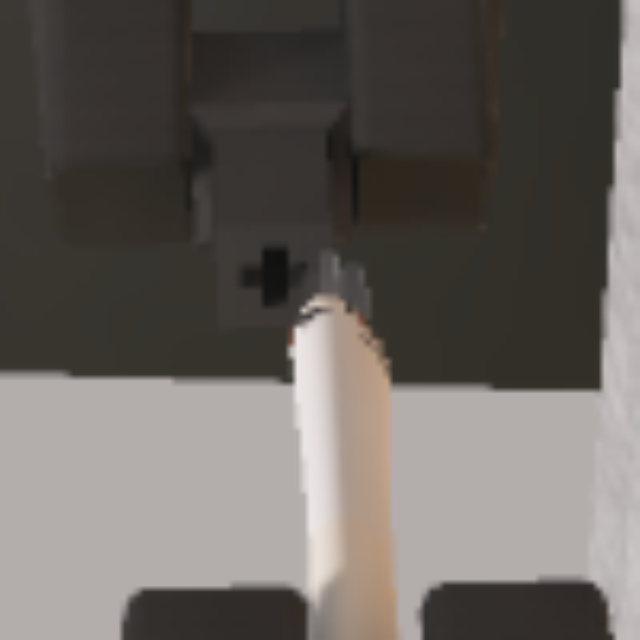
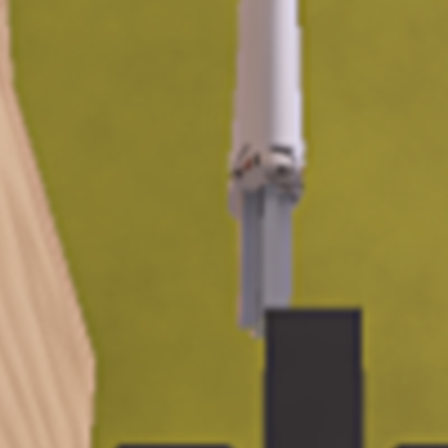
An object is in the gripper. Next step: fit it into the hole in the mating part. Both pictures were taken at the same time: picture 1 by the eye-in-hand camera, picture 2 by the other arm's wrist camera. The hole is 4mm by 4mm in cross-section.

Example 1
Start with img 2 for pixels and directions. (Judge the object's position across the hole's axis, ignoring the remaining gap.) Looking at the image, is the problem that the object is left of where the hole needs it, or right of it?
It's left of it.
